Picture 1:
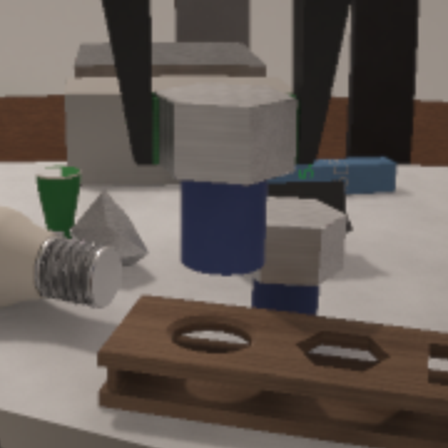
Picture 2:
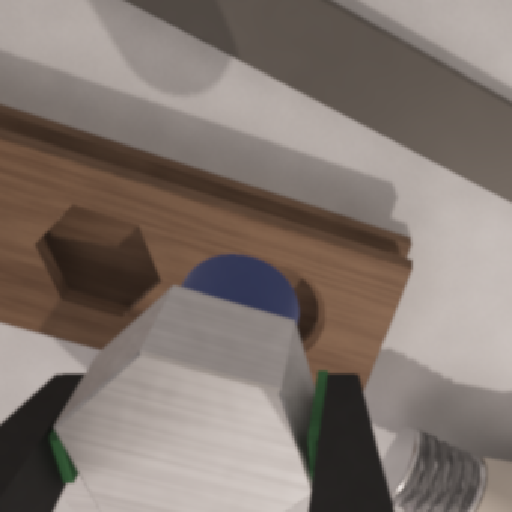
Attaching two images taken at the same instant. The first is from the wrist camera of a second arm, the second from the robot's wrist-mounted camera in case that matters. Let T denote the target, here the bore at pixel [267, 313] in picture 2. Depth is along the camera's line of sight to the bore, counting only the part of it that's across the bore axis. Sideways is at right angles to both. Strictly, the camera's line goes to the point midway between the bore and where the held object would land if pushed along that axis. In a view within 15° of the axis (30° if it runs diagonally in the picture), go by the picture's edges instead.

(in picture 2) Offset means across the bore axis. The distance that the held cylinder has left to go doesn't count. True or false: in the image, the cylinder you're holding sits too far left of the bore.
True

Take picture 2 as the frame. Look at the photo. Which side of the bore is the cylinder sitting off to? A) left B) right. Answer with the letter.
A

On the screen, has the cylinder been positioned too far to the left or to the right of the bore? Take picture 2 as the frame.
It has been positioned too far to the left.

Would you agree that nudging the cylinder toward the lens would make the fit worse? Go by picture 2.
Yes

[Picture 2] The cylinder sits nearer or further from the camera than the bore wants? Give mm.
Nearer, 18.4 mm.

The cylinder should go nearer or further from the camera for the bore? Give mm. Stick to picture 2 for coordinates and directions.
Further, 18.4 mm.
